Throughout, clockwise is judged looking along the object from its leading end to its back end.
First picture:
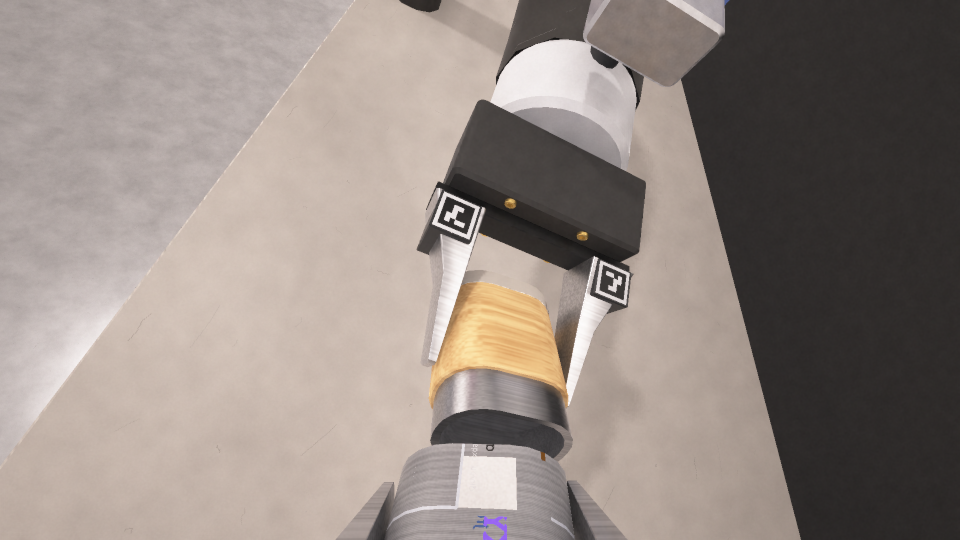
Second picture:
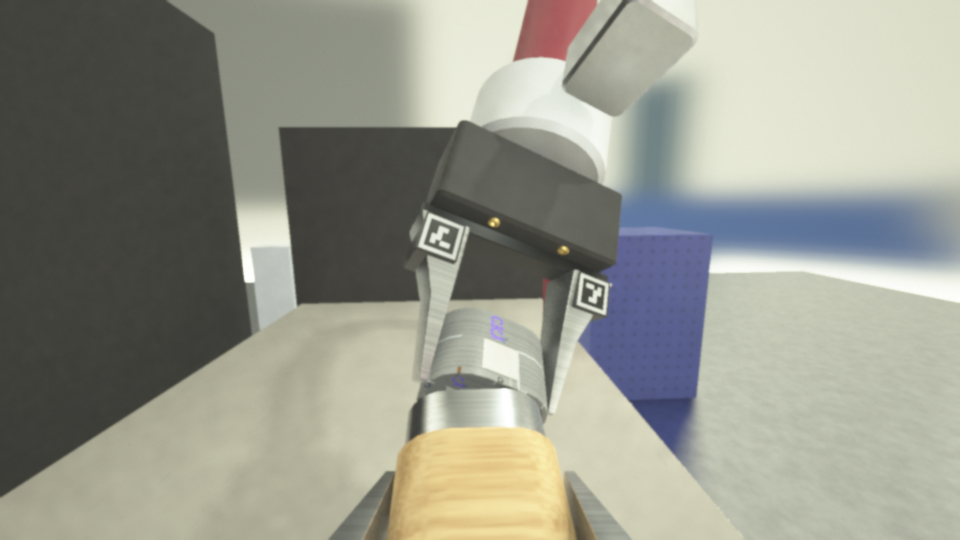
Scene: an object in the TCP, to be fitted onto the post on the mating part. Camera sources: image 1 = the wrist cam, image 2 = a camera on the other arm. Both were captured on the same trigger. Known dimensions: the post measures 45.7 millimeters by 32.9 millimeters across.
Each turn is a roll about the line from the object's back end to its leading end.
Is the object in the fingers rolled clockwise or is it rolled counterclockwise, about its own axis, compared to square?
clockwise
